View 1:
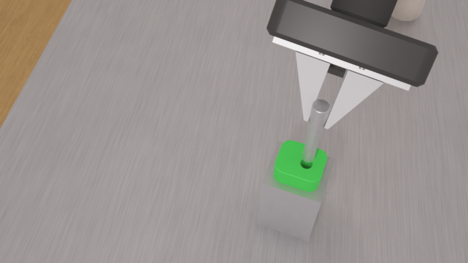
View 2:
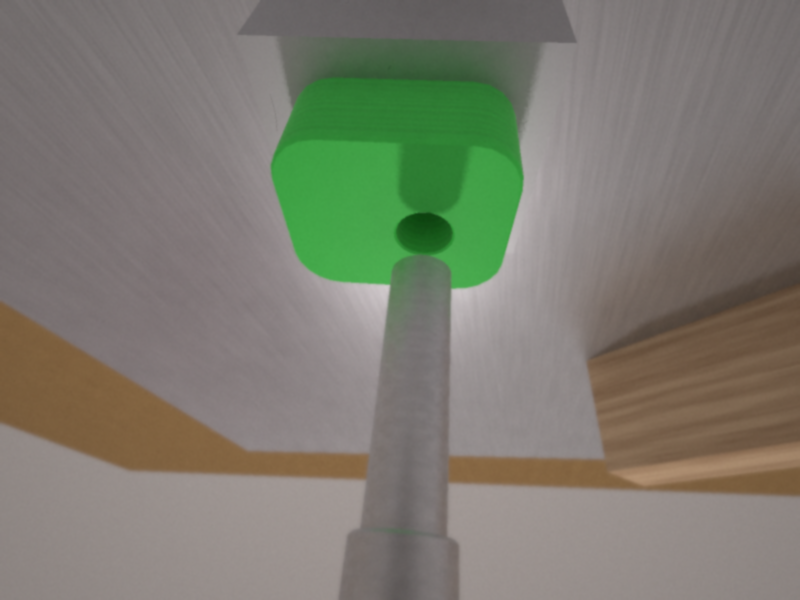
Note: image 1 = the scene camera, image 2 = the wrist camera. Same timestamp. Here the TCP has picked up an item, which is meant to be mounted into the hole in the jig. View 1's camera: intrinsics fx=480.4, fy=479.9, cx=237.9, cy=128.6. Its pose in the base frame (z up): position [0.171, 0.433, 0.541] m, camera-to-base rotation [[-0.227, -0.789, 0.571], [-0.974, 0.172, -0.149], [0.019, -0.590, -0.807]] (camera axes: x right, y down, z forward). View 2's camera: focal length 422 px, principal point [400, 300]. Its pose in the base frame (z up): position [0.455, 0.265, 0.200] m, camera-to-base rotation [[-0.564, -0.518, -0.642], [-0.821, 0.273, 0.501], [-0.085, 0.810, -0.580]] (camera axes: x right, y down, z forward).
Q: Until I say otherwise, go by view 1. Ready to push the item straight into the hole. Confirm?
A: Yes. It's lined up and straight, so guide it straight in.

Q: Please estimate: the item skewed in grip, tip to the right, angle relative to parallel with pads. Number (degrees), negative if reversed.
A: 6

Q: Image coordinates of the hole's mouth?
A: [306, 163]

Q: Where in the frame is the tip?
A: [308, 157]

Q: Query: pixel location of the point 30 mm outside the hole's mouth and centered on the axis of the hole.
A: [310, 146]

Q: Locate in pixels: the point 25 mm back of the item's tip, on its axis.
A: [311, 142]

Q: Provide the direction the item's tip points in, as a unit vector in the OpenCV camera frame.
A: [-0.02, 0.59, 0.81]

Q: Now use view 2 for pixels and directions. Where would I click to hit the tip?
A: [421, 274]

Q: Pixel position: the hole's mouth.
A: [424, 235]

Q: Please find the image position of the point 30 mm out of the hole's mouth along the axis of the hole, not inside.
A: [415, 362]

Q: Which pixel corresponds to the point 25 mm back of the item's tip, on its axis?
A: [413, 394]

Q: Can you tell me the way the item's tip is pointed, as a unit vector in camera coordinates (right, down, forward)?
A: [0.08, -0.81, 0.58]

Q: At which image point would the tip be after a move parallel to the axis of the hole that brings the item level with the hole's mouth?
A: [424, 234]

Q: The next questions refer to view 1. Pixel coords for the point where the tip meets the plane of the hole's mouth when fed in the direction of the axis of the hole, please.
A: [306, 163]
